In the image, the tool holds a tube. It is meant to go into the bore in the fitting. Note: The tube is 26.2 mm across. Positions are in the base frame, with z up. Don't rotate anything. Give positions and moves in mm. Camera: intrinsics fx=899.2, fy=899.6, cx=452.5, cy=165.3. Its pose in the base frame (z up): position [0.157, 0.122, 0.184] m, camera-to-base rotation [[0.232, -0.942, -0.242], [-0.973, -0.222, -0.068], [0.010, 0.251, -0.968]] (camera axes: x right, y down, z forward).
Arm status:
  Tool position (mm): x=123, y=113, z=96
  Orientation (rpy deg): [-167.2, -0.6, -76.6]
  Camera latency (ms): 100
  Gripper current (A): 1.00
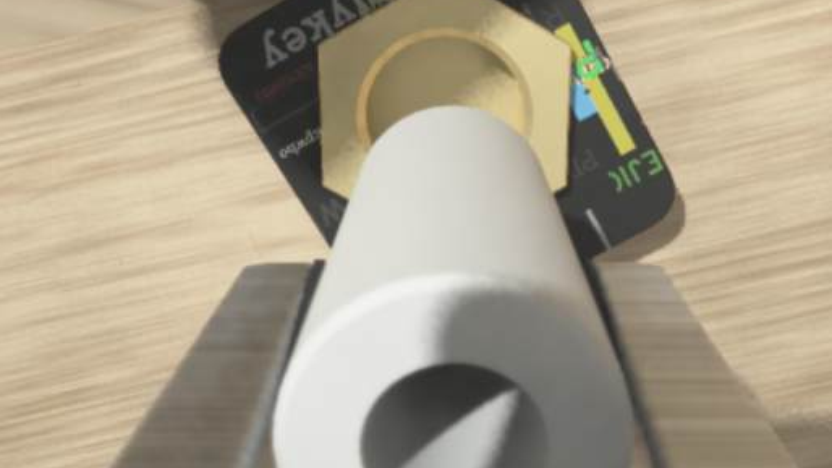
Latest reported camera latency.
100 ms

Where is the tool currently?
x=123, y=113, z=96
